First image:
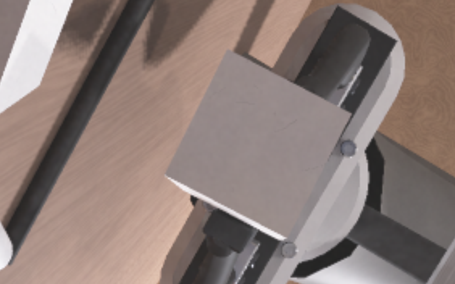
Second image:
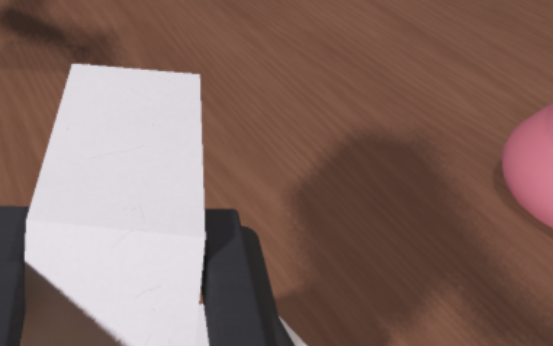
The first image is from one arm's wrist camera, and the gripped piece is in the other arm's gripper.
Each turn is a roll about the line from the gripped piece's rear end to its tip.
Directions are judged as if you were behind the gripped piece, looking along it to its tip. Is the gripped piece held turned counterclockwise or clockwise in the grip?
Clockwise

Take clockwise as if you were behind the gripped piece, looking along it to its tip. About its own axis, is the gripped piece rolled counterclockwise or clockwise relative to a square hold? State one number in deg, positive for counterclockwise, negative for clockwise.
-3

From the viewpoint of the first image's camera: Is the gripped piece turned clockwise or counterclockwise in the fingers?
Counterclockwise

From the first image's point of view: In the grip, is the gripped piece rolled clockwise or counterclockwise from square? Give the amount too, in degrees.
3° counterclockwise
